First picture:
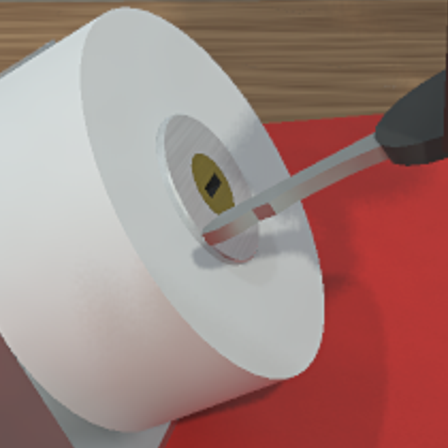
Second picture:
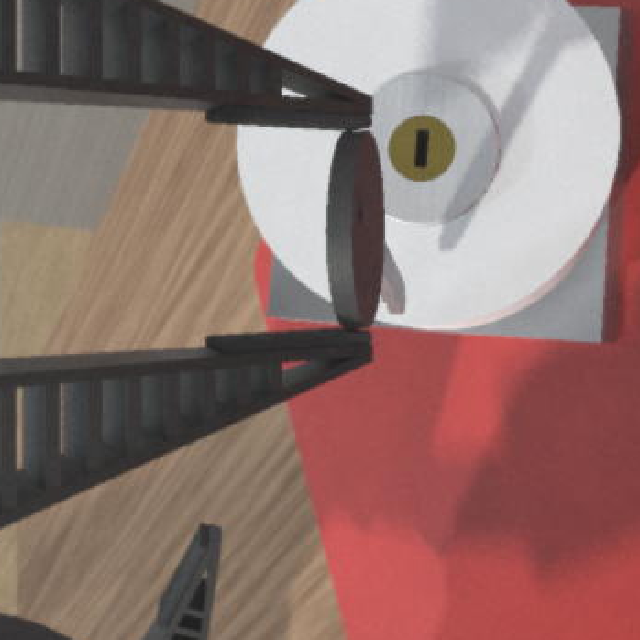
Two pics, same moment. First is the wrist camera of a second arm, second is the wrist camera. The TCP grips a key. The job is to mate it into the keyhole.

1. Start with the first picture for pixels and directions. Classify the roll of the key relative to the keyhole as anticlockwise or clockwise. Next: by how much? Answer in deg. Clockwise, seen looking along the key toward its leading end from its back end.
Anticlockwise, 3°
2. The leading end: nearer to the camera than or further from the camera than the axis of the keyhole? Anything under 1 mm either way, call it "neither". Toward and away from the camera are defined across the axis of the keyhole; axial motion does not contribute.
Nearer
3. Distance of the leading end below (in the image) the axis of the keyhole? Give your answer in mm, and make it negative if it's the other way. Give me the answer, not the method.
7
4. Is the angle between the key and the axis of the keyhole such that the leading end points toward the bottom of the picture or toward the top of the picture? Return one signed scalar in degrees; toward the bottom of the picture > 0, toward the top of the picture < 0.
2
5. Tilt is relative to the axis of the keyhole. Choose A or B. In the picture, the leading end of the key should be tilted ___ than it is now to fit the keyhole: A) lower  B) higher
B
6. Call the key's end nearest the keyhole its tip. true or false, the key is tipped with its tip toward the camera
true
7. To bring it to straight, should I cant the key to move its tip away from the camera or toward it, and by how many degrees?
Tip away from the camera, 11°
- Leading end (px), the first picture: [206, 237]
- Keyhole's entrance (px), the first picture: [213, 185]
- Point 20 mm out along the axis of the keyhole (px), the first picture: [303, 141]
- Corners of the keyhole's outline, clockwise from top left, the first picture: [214, 172], [221, 183], [211, 199], [204, 187]
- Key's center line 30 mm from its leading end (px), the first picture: [375, 149]
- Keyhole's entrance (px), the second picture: [421, 148]
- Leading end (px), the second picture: [399, 305]
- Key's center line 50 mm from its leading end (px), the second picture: [351, 217]
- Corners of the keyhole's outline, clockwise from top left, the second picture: [416, 129], [429, 129], [426, 167], [413, 167]
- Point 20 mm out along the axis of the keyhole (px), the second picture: [406, 125]
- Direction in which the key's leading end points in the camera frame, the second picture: [0.12, 0.31, 0.94]
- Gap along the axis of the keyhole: 9 mm
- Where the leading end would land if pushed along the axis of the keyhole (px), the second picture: [406, 307]
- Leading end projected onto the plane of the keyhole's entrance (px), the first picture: [161, 257]
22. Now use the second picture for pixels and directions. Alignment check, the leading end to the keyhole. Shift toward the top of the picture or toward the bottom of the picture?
Up
